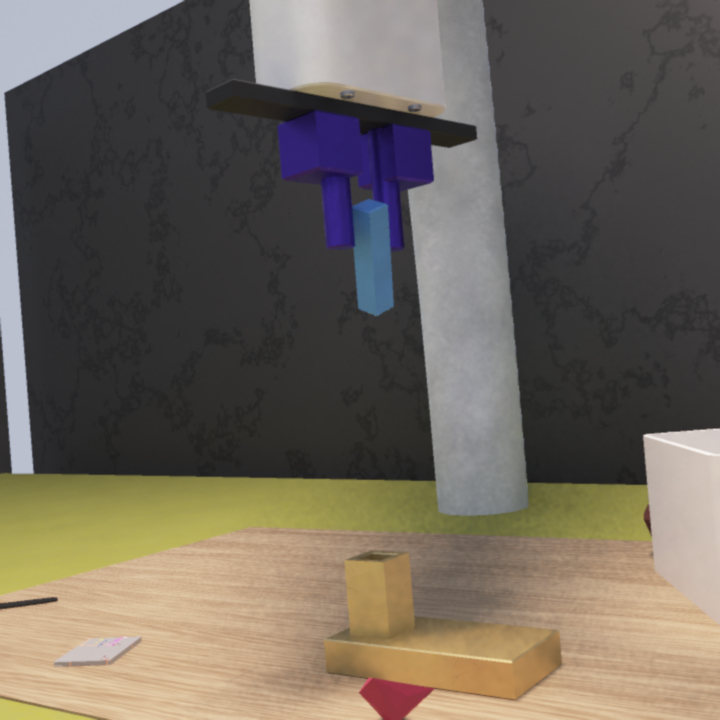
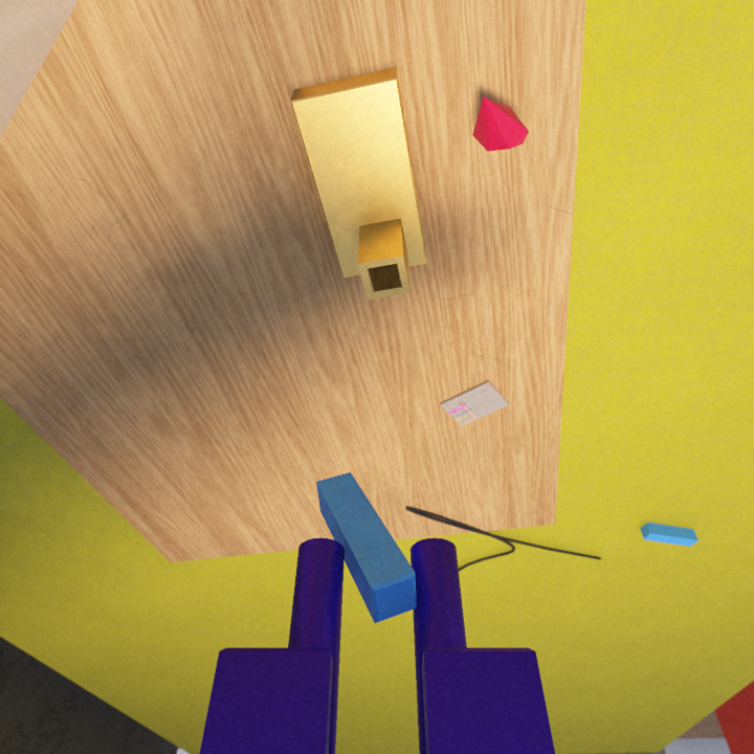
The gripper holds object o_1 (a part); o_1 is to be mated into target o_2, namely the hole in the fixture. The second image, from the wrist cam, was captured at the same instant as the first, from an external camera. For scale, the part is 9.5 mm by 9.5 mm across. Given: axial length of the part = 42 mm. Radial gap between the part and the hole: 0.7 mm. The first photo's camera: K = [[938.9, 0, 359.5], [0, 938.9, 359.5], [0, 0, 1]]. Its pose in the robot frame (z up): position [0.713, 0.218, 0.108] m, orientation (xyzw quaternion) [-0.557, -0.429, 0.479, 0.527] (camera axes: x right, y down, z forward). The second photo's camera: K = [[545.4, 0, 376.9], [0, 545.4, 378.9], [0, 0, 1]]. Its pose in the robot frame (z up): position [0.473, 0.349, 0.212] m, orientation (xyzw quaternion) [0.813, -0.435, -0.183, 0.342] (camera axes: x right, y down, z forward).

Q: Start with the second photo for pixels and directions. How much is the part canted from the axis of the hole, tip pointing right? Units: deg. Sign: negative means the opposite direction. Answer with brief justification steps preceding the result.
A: Tip at [334, 490]
30 mm back along its center line: [374, 561]
If it were straight, that would be at [327, 602]
The difference has a component of 46.1 px right
At about 4.44 px/mm, that's 46.1 / 4.44 = 10.4 mm
Its rear end leans asin(10.4 / 30) = 20° that way, so its tip points left
Answer: -20

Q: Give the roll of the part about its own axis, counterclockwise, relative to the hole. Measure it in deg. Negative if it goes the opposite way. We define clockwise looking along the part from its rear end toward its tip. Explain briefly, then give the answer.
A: Across its tip, its midline runs from [319, 494] to [349, 486]
Matched to the hole, that would run from [320, 497] to [348, 484]
So it's rolled about 11° clockwise
Answer: -11

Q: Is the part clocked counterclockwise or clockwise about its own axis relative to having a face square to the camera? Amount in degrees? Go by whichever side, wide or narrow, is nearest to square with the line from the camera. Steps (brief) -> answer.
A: Across its tip, its midline runs from [319, 494] to [349, 486]
Square to the camera, that would run from [321, 498] to [348, 482]
So it's rolled about 18° clockwise
Answer: 18 degrees clockwise

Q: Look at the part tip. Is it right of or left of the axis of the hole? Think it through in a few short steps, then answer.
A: Tip at [334, 490], hole at [384, 278]
Gap along the axis ≈ 91.3 mm
Pushed straight in, it lands at [347, 287]
Its miss has a component of 36.8 px left
Scale that way ≈ 2.61 px/mm
Offset = 36.8 / 2.61 = 14.1 mm
Answer: Left

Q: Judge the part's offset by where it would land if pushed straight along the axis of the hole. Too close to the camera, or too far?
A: Too far.

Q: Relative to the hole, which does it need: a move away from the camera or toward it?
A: toward

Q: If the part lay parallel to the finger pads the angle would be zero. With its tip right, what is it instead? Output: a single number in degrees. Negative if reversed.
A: -21

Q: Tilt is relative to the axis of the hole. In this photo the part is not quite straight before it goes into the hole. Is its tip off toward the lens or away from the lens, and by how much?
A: Away from the lens, 24°
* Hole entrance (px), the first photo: [376, 556]
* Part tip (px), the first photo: [376, 308]
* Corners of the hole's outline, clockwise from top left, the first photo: [356, 558], [372, 552], [397, 553], [380, 560]
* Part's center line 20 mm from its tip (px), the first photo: [372, 261]
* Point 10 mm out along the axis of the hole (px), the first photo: [374, 529]
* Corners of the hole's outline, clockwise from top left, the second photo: [367, 269], [396, 264], [401, 288], [373, 292]
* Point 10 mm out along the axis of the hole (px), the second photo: [385, 294]
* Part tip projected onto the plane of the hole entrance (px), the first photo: [395, 548]
